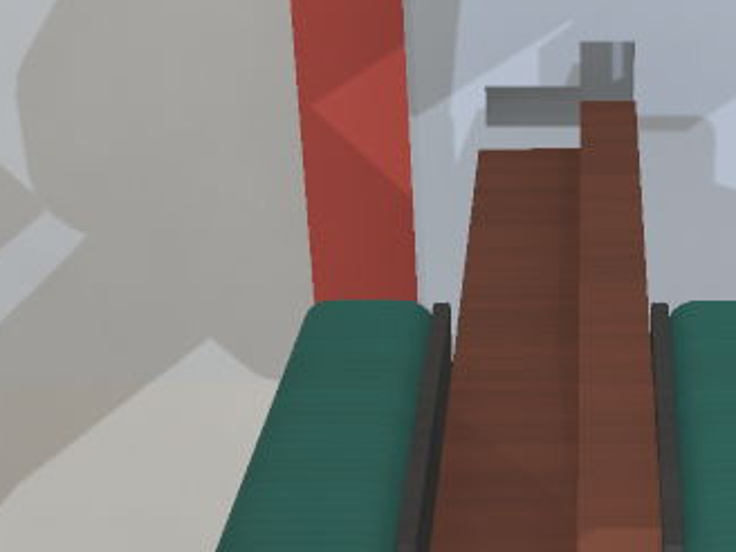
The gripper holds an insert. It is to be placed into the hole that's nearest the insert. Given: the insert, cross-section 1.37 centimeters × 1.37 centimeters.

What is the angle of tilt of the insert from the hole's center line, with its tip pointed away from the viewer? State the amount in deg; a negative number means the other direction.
0

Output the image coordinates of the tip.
[557, 168]

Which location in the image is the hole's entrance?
[559, 106]

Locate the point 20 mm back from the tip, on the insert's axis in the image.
[551, 345]

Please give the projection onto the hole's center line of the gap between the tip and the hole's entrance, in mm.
9.0

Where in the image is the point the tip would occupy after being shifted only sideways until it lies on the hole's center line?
[557, 168]

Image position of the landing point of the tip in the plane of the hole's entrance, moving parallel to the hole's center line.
[559, 106]

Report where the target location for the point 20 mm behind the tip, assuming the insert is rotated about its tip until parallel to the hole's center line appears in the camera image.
[550, 344]
